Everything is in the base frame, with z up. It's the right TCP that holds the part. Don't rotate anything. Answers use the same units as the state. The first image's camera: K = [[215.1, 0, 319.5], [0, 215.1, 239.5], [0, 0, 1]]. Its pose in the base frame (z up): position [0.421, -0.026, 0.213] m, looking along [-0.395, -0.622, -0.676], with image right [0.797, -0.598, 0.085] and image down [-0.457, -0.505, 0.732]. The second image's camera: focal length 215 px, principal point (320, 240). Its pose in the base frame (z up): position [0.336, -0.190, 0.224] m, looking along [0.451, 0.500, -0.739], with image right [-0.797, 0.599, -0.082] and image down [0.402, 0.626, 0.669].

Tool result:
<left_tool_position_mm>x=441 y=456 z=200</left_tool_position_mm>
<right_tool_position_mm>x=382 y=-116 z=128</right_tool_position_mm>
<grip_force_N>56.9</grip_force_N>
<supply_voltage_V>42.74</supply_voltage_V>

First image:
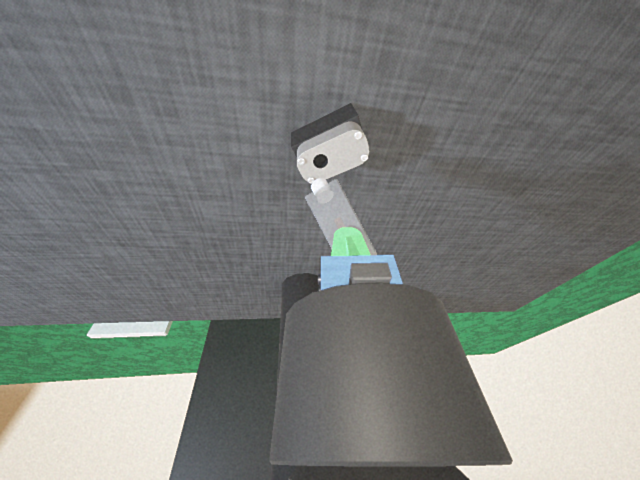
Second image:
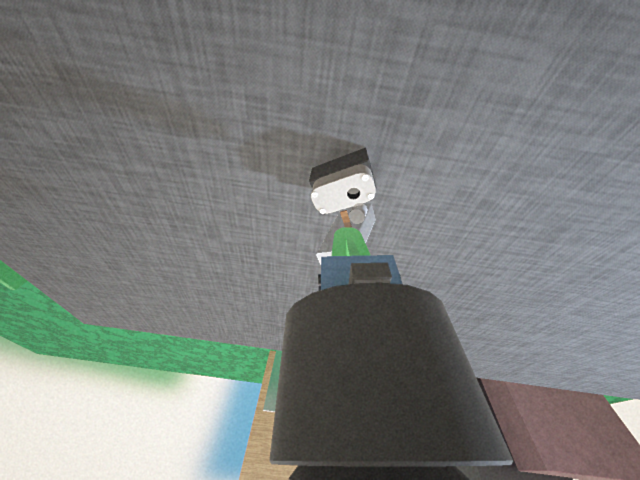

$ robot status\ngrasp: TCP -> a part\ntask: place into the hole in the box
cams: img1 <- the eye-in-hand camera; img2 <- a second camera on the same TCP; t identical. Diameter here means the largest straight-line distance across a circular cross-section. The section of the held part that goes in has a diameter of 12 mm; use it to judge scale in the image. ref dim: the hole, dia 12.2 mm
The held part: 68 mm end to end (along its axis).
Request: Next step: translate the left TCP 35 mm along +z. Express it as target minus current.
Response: x=0 y=0 z=35
